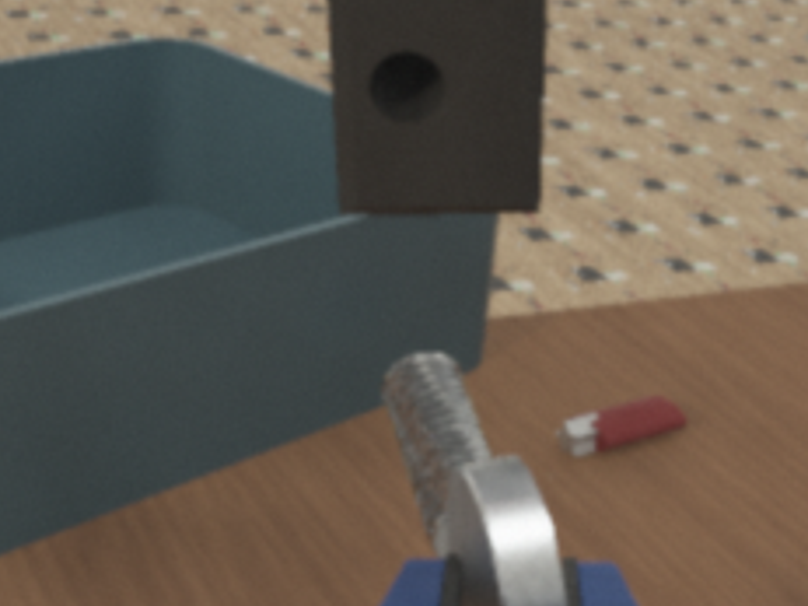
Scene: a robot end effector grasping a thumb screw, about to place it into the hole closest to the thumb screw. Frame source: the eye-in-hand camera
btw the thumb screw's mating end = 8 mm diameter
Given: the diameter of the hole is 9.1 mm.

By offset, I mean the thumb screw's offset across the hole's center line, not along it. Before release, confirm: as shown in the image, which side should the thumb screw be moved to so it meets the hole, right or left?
Left
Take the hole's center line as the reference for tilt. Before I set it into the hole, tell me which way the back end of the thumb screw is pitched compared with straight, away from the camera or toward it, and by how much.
Away from the camera by 7°
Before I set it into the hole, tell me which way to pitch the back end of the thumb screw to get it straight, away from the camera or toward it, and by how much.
Toward the camera by 7°
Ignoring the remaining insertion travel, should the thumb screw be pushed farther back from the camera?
No.
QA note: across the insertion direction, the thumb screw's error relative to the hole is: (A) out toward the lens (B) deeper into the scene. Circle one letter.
B
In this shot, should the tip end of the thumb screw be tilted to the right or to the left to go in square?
It should be tilted to the right.
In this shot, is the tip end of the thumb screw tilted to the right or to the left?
It's tilted to the left.
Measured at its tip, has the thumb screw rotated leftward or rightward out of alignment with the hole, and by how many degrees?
Leftward, 13°
